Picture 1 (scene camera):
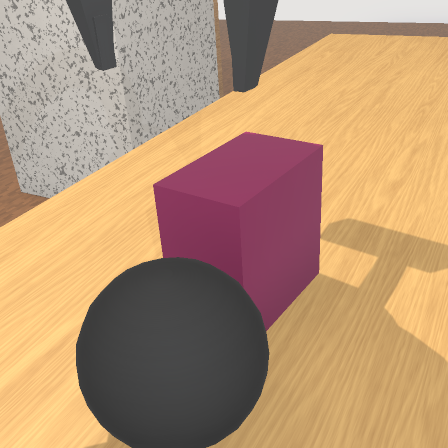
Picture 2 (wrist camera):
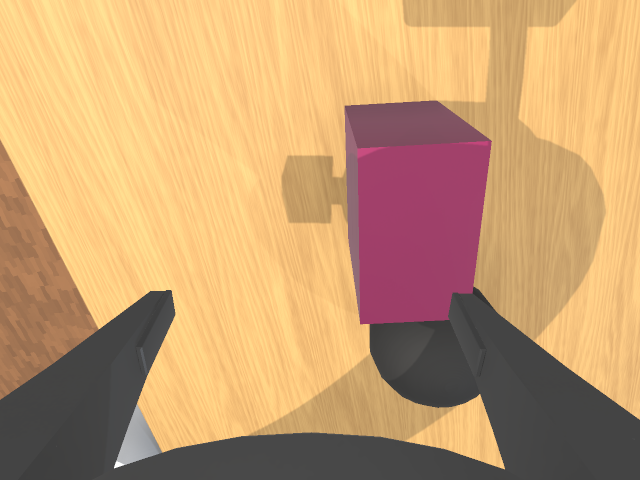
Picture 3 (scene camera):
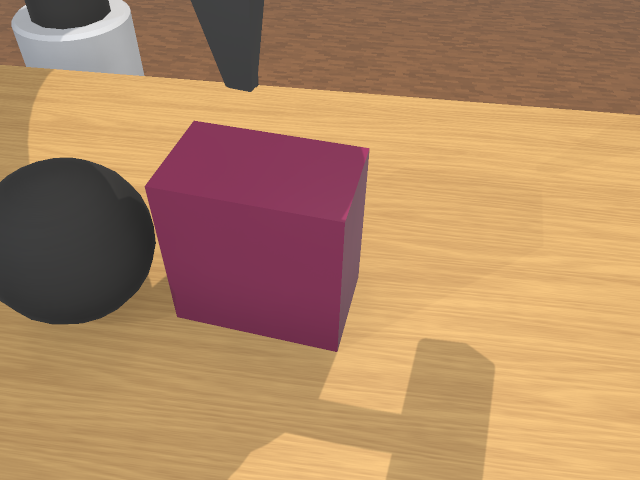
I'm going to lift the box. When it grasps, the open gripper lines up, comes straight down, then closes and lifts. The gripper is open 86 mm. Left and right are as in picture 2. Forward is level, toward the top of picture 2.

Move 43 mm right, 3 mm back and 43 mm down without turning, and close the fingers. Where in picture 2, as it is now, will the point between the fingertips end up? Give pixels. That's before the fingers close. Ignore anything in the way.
(420, 246)

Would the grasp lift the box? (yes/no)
yes

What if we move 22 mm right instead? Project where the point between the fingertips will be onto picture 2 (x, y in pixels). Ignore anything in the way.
(383, 302)

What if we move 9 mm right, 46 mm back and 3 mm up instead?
(339, 413)

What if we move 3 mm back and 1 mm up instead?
(312, 313)

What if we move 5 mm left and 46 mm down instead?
(301, 237)

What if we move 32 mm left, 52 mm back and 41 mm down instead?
(242, 344)

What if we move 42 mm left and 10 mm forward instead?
(171, 276)

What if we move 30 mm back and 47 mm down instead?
(313, 297)

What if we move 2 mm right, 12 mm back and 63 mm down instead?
(318, 243)
